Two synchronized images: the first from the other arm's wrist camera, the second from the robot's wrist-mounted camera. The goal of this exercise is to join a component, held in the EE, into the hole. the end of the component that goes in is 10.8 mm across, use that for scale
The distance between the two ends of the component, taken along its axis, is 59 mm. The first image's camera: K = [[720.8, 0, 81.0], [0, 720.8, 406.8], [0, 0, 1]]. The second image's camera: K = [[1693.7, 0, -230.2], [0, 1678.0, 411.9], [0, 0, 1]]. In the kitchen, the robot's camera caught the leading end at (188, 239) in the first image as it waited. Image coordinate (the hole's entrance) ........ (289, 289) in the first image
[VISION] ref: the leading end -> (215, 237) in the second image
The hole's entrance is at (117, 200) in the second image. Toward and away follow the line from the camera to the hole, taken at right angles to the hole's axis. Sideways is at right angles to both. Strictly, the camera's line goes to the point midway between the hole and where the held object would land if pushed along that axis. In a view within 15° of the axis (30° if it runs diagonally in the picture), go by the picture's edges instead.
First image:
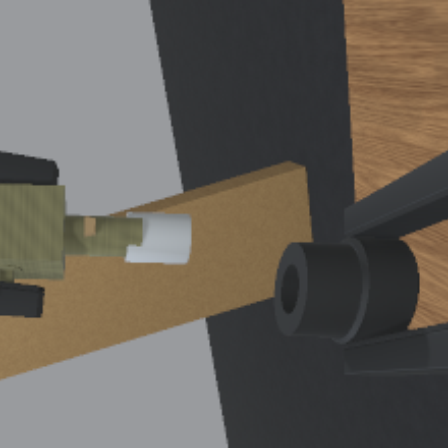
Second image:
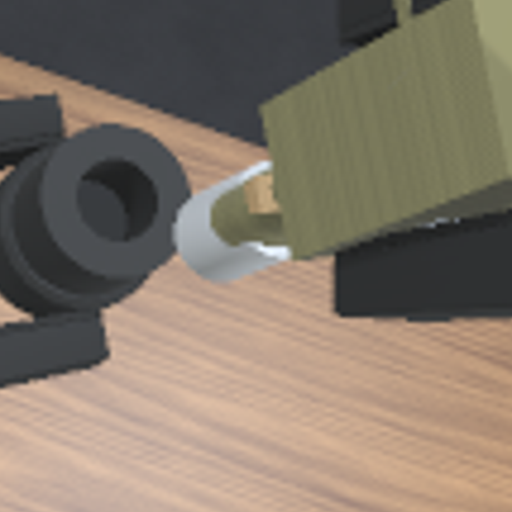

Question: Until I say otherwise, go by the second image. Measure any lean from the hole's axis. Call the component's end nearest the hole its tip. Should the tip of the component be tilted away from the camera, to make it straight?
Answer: Yes

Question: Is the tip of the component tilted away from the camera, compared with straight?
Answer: No

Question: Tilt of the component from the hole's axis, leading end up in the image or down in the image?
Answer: up

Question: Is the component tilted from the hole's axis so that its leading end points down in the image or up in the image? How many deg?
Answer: up, 2.5°

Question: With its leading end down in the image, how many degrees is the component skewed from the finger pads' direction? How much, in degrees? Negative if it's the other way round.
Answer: 5.5

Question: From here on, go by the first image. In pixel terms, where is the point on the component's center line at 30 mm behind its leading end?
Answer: (53, 235)

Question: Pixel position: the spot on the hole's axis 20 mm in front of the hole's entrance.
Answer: (201, 286)

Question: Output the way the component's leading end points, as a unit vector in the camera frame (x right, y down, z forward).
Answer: [1.00, 0.03, 0.00]

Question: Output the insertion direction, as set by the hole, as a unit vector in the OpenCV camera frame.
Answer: [1.00, 0.02, 0.07]

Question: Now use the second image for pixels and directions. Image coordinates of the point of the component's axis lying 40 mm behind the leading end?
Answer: (432, 139)

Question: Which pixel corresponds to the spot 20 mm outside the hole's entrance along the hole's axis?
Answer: (181, 156)

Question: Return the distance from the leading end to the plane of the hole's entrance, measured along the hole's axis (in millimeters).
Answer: 23.0 mm

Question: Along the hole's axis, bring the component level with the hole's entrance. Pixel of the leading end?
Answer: (137, 279)

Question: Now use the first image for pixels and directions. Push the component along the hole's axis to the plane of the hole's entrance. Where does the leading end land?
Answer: (288, 242)

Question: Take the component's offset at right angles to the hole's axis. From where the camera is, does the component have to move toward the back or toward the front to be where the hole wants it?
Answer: front

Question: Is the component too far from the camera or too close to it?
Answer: Too far from the camera, by 3.2 mm.
